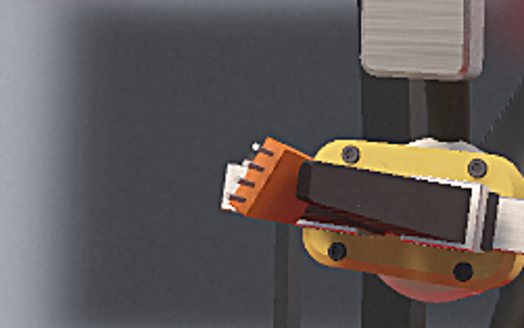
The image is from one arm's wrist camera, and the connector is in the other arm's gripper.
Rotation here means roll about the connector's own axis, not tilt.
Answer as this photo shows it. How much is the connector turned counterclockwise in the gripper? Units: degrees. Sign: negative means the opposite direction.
-24
